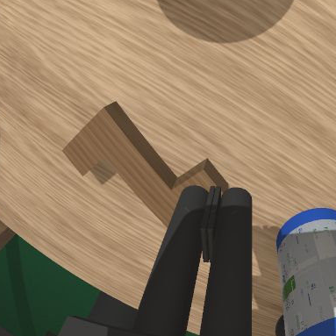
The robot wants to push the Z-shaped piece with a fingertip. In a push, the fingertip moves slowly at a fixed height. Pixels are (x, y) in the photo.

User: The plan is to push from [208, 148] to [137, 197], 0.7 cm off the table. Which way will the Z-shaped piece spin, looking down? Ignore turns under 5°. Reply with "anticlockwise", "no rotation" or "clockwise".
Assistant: clockwise
